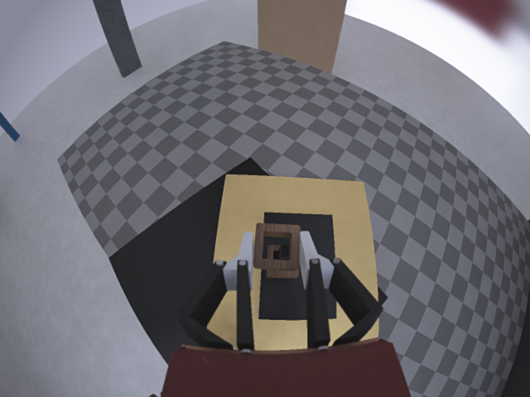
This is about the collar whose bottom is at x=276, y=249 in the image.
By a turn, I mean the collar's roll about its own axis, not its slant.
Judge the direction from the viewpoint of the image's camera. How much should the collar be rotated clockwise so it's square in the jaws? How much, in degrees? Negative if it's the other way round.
-4

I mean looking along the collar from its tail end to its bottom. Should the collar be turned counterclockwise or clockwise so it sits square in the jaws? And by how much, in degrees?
4° counterclockwise

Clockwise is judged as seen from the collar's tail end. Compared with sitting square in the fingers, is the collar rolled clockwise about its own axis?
yes
